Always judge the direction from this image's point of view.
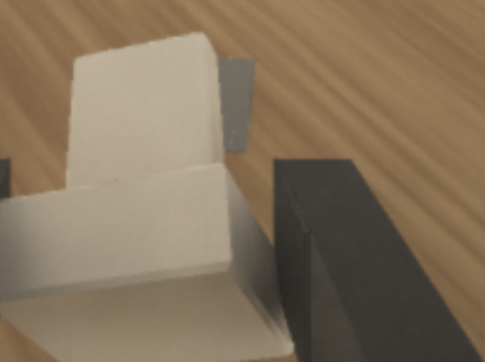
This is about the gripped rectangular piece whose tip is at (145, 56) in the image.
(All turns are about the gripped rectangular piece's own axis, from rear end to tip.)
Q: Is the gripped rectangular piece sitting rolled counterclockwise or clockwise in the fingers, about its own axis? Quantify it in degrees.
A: 20° counterclockwise

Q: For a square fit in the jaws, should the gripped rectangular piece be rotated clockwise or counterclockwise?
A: clockwise
